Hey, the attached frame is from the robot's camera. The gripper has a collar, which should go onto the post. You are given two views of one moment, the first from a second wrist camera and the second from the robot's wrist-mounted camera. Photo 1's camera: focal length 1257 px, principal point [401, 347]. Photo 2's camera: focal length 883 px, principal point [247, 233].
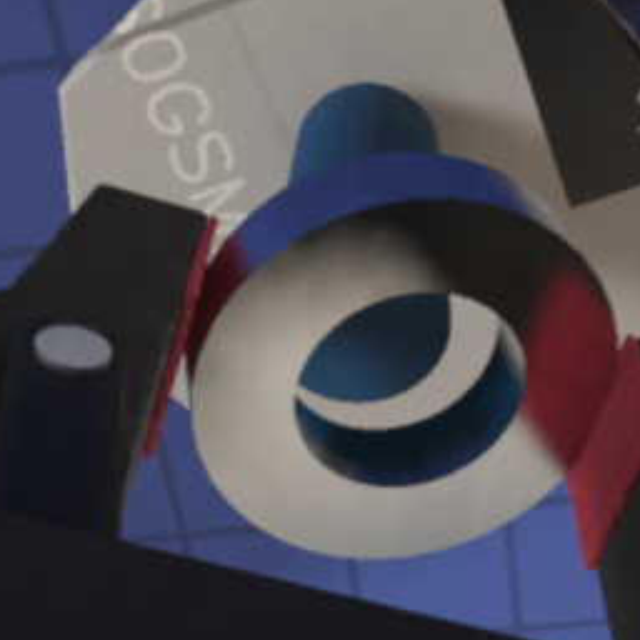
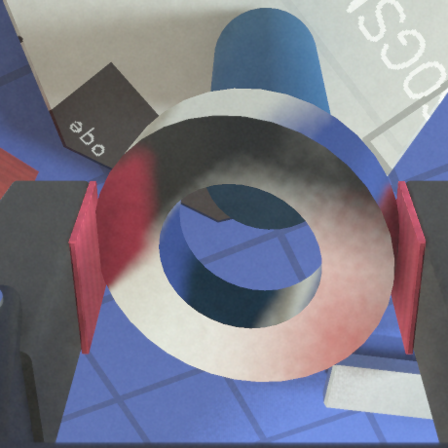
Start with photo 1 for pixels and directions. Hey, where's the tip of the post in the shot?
[356, 322]

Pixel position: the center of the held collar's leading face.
[390, 339]

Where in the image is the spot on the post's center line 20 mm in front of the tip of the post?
[349, 439]

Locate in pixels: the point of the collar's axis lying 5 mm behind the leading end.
[402, 370]

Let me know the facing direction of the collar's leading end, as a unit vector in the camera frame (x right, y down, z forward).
[-0.21, -0.54, 0.81]

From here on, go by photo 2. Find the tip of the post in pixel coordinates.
[271, 169]

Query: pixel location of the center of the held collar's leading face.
[254, 224]

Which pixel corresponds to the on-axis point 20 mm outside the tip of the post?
[276, 246]

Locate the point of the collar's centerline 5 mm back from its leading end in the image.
[246, 243]

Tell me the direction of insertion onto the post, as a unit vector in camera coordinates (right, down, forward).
[0.00, -0.50, 0.87]

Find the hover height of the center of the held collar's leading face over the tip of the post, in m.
0.008 m

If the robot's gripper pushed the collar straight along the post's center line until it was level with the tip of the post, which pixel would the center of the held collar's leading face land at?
[254, 194]

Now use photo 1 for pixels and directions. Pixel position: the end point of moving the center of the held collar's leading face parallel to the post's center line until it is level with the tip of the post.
[390, 296]

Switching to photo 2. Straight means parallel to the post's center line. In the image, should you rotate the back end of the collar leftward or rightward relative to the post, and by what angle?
Rightward, 13°

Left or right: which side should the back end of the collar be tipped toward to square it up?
Right

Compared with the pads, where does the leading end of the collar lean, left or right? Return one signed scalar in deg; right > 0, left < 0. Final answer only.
+13

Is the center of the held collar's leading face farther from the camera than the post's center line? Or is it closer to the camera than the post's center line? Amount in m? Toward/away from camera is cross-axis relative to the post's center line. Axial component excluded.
Farther, 0.004 m

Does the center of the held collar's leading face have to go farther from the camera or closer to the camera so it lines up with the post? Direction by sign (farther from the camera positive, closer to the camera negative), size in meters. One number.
-0.004

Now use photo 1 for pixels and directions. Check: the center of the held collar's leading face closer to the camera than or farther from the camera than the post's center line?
Closer

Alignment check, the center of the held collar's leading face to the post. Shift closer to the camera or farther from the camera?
Farther

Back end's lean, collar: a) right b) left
a
